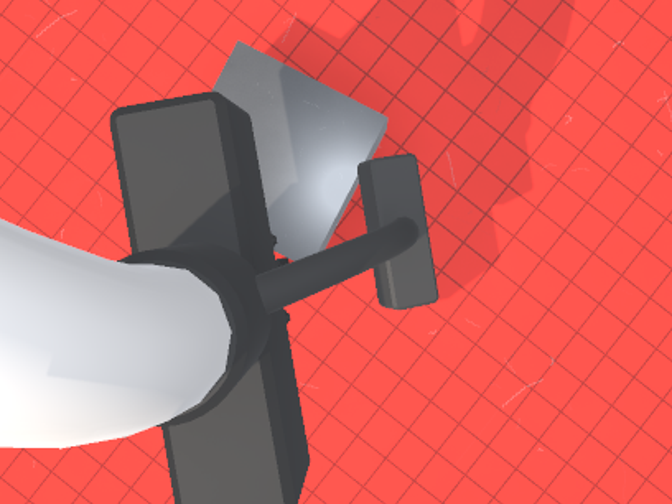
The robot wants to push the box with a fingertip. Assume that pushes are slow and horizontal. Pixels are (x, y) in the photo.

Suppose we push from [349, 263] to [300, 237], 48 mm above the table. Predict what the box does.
It slides, and turns clockwise by about 15° (seen from above).
